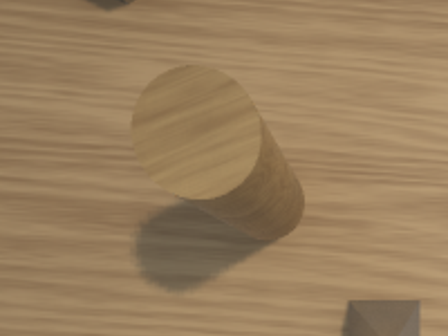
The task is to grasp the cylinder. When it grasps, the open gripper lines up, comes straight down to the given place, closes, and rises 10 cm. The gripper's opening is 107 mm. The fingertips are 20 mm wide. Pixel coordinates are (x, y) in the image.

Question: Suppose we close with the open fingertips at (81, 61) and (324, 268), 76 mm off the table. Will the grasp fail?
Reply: No
